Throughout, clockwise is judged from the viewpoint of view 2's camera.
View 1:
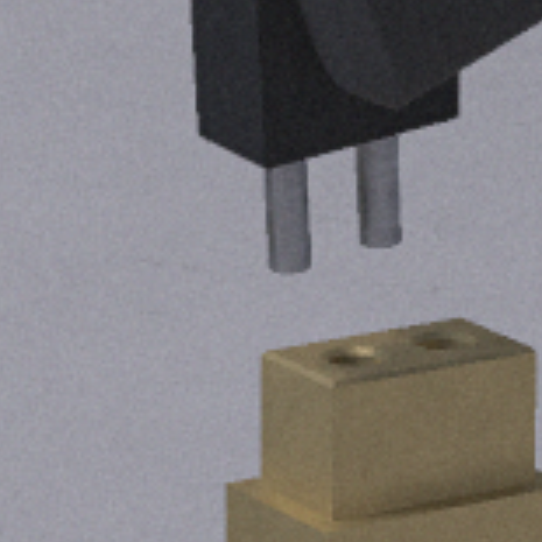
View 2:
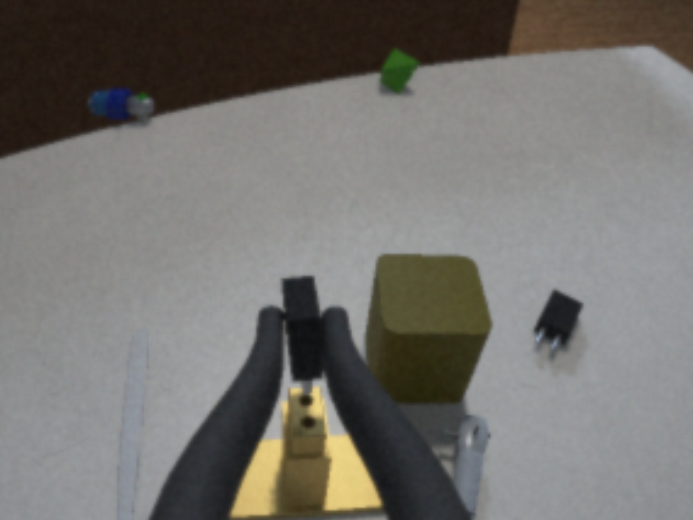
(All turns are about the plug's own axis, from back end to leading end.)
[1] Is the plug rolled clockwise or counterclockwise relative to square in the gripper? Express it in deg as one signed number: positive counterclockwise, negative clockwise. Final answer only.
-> 6

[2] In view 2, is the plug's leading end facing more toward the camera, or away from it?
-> away

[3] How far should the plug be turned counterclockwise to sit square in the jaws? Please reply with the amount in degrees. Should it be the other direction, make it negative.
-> -6

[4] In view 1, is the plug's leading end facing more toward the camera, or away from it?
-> away
